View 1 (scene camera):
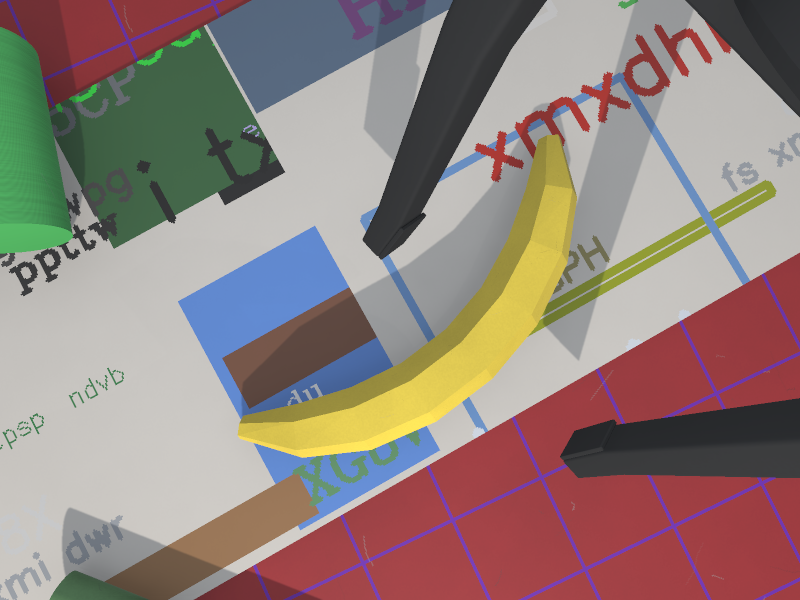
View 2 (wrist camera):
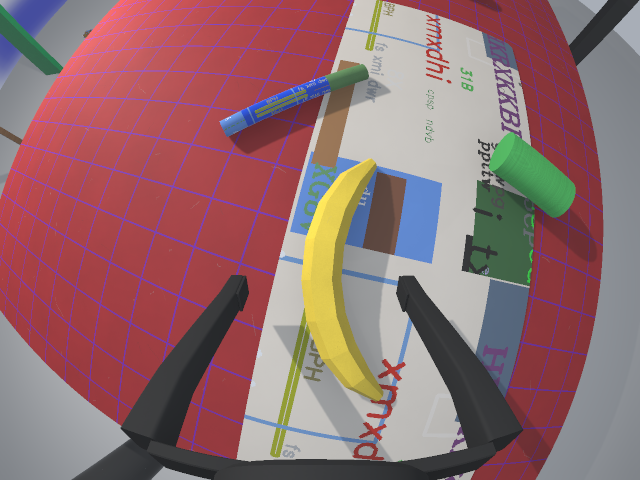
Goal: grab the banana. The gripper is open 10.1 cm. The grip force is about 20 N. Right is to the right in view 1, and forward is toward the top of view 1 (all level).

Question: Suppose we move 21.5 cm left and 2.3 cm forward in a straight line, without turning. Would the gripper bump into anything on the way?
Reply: Yes
